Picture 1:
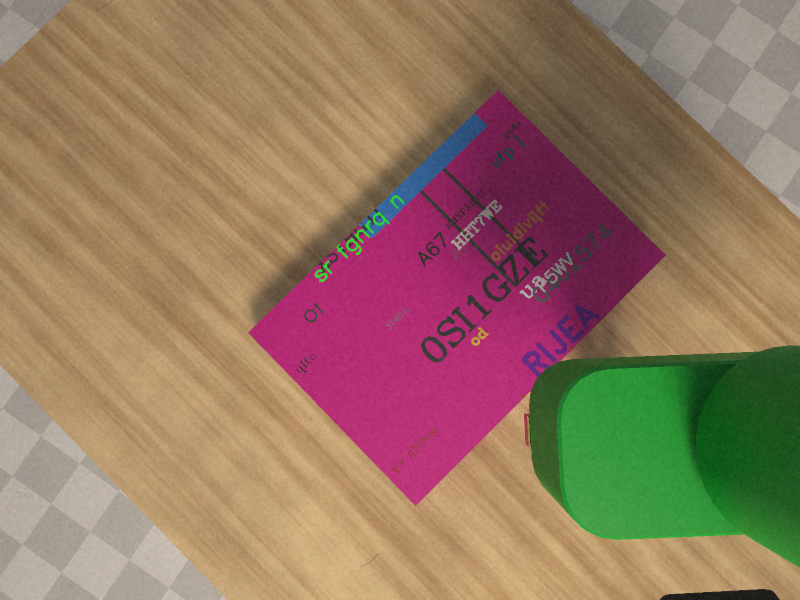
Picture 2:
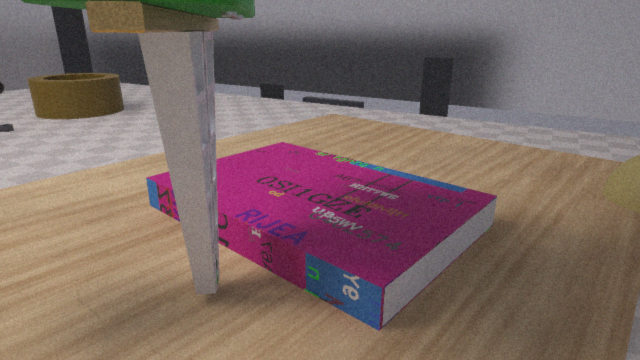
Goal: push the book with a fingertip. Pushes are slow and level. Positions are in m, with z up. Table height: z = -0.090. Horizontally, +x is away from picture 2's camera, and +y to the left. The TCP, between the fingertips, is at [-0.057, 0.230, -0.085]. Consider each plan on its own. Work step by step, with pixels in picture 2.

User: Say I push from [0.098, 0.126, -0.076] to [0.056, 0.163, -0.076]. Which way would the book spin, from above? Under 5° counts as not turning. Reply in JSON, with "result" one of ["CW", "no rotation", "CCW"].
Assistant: Center of mass: [312, 200]
Path: [389, 160] to [345, 178]
Looking along the push, its line passes 0.003 m right of the center of mass.
That leaves almost no lever to turn it.
Answer: {"result": "no rotation"}

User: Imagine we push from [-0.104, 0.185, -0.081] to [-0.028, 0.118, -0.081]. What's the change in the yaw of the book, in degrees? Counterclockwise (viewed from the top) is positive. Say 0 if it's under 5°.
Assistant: Center of mass: [312, 200]
Path: [308, 356] to [443, 245]
Looking along the push, its line passes 0.086 m right of the center of mass.
Pushing on the right turns it counterclockwise.
Answer: 29

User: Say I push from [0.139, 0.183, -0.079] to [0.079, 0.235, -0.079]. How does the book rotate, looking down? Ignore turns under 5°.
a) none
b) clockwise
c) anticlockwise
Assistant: Center of mass: [312, 200]
Path: [317, 149] to [247, 171]
Looking along the push, its line passes 0.072 m right of the center of mass.
Pushing on the right turns it counterclockwise.
Answer: c
